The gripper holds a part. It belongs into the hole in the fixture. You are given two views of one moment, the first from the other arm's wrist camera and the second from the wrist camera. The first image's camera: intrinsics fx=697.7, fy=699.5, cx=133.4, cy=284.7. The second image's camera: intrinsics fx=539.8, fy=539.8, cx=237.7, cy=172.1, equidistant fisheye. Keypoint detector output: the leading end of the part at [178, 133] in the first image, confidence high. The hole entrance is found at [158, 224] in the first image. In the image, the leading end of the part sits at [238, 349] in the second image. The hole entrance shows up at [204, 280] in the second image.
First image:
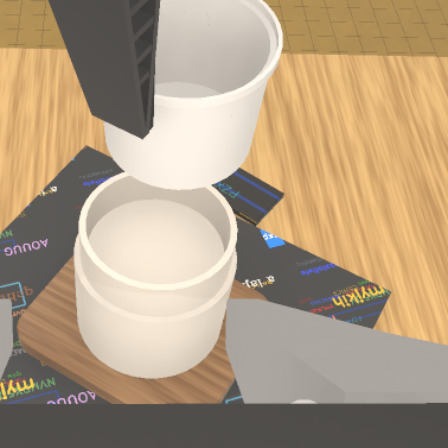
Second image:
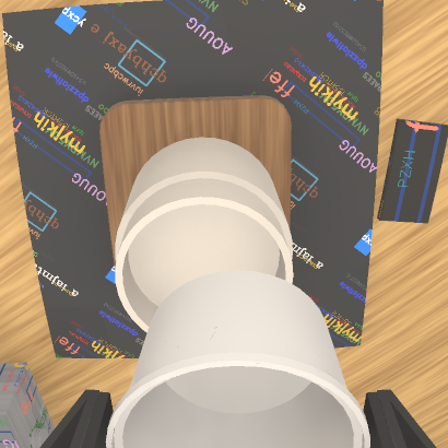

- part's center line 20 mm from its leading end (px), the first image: [182, 73]
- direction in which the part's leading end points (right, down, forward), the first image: [0.00, 0.53, 0.85]
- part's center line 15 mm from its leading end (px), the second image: [238, 395]
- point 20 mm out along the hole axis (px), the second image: [204, 323]
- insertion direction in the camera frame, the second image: [-0.06, -0.32, 0.94]
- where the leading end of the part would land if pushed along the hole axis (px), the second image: [231, 278]
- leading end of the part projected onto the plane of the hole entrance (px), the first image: [169, 209]
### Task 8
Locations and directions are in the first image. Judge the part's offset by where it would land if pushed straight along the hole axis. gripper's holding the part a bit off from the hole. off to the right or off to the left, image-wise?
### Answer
to the right
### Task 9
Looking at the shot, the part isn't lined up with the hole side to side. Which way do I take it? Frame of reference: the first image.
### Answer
Left
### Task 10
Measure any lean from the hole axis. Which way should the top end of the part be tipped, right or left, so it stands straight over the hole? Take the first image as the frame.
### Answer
It should be tipped right.
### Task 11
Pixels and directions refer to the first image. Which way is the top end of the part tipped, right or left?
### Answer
It's tipped left.
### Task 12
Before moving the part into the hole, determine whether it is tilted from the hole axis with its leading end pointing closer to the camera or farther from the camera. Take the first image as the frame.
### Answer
farther
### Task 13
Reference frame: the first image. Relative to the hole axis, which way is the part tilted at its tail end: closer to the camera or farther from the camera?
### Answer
closer
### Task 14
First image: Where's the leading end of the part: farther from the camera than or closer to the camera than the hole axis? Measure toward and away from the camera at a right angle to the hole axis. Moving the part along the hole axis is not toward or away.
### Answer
farther
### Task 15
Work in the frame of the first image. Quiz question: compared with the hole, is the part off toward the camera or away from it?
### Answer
Away from it
